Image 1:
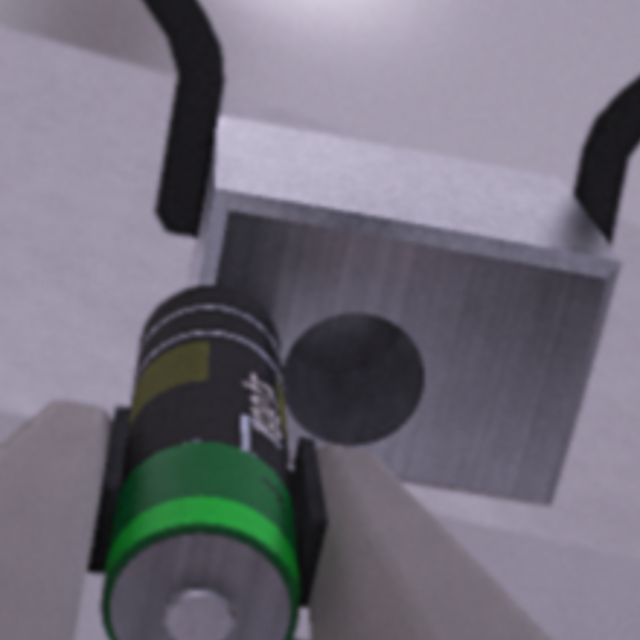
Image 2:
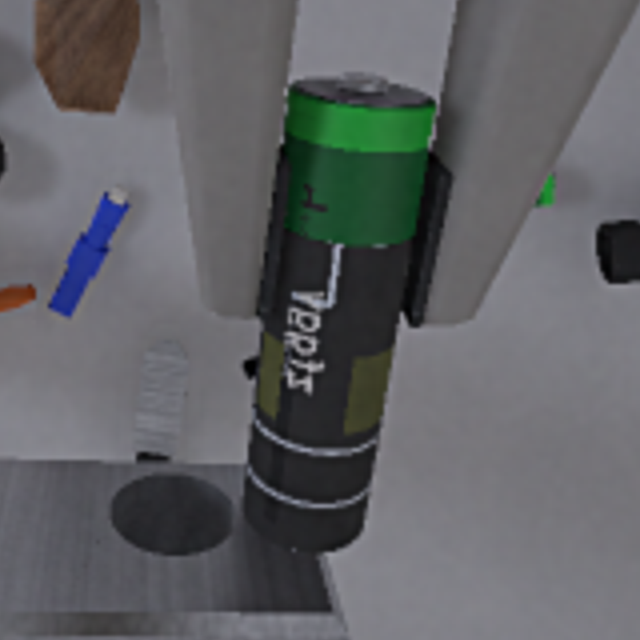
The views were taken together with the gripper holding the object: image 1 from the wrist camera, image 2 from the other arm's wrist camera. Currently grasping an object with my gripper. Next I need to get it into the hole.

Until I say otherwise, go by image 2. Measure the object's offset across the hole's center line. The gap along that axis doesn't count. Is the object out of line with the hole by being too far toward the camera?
No
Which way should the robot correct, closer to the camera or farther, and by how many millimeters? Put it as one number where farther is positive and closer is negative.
-1.7 mm
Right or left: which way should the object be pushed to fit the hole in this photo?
It should be pushed to the left.
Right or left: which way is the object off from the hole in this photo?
It's off to the right.
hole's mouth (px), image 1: (353, 380)
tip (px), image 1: (209, 350)
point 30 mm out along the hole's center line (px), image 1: (378, 520)
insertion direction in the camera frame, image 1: [0.10, -0.36, 0.93]
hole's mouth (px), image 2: (173, 511)
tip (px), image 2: (302, 513)
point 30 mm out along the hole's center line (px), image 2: (191, 276)
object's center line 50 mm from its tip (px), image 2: (362, 90)
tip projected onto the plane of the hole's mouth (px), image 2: (301, 519)
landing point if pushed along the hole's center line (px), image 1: (210, 347)
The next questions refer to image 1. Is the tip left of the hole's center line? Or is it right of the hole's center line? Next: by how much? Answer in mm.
left, 14.3 mm
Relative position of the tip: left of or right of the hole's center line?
left
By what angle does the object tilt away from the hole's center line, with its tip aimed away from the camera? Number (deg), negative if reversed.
0
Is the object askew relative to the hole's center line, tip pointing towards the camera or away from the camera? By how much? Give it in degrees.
0°
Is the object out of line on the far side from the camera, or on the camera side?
On the camera side, 5.0 mm.
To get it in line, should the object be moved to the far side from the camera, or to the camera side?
To the far side from the camera, 5.0 mm.
